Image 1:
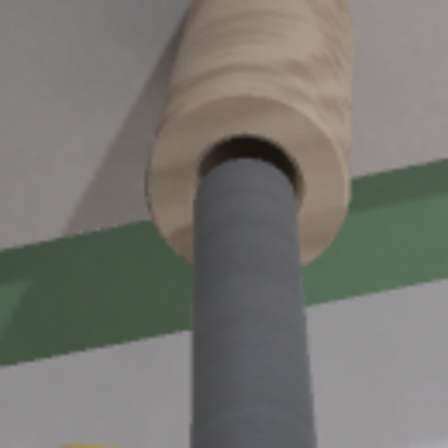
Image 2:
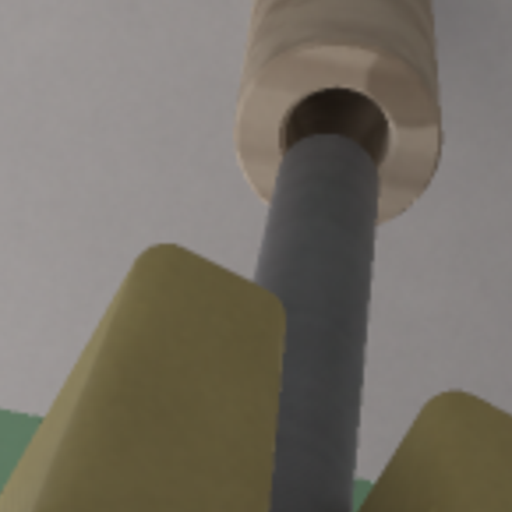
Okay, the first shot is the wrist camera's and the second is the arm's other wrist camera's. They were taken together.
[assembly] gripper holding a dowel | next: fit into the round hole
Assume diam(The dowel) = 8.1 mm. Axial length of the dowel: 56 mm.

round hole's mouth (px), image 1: [246, 188]
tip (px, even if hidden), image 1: [244, 198]
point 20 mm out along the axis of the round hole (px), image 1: [227, 312]
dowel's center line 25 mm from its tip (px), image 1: [251, 403]
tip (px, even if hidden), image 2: [328, 180]
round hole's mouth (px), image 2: [337, 139]
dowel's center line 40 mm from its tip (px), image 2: [284, 461]
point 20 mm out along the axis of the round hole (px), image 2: [332, 281]
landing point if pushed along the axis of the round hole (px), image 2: [329, 151]
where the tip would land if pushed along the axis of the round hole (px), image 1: [248, 174]
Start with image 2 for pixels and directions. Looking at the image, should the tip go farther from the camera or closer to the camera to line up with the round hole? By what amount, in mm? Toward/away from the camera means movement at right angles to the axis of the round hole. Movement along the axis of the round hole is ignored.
closer, 1.1 mm
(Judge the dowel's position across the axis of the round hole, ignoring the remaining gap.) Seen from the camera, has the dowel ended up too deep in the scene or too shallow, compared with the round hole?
Too deep
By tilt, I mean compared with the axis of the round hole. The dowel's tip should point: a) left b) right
a
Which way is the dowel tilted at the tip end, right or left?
Right
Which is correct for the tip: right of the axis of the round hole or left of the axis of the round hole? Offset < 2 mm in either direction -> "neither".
neither
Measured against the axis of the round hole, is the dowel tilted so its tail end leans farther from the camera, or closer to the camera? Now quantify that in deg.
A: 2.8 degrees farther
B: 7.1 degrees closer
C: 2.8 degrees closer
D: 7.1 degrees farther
B
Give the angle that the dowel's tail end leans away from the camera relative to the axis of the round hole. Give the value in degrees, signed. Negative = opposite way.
-7.1
